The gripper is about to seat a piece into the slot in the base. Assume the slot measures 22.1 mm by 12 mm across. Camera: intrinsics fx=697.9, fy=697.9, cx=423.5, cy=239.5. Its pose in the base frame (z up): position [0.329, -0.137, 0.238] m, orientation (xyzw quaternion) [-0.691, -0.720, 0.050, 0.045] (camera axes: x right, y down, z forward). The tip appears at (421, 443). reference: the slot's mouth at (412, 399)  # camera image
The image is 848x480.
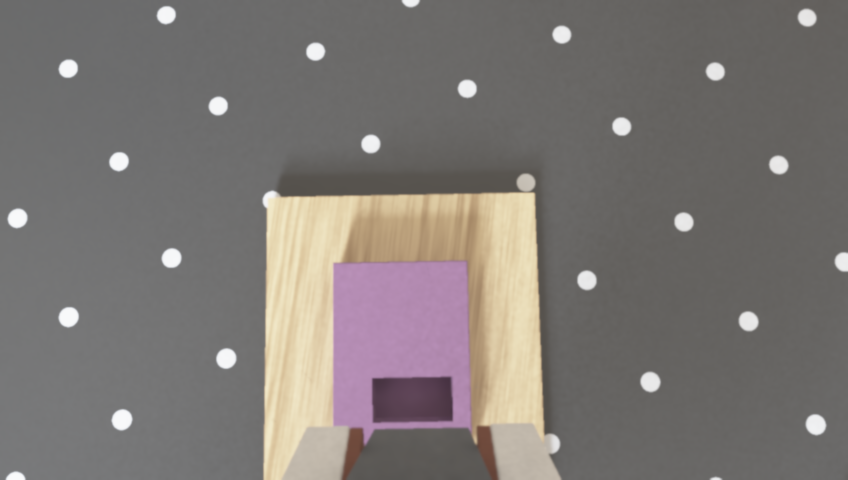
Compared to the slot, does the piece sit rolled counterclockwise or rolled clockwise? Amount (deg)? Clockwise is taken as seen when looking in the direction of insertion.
0°
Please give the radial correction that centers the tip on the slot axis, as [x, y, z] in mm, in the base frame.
[0.2, -3.1, 0.0]
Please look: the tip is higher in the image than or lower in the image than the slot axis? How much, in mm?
0.1 mm higher
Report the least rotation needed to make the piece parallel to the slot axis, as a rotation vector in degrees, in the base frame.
[0, 0, 0]
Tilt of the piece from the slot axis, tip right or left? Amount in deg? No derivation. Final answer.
0°
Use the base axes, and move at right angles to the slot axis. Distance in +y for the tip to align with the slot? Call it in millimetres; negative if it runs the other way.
-3.1
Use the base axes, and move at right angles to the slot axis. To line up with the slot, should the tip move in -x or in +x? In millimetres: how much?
0.2 mm +x
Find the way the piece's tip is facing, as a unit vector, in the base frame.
[0.00, 0.00, -1.00]
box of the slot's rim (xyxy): [372, 376, 453, 422]
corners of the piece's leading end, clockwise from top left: (378, 432), (464, 430), (465, 455), (378, 457)
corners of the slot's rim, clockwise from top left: (372, 377), (452, 376), (453, 421), (372, 422)
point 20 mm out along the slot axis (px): (410, 407)
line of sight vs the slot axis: 5°
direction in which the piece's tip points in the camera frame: [0.00, 0.13, 0.99]
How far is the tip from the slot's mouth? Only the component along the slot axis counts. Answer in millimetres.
Can't tell exactly from nearly end-on: roughly 62 to 82 mm. A look from the side would help.
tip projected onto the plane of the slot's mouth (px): (423, 399)
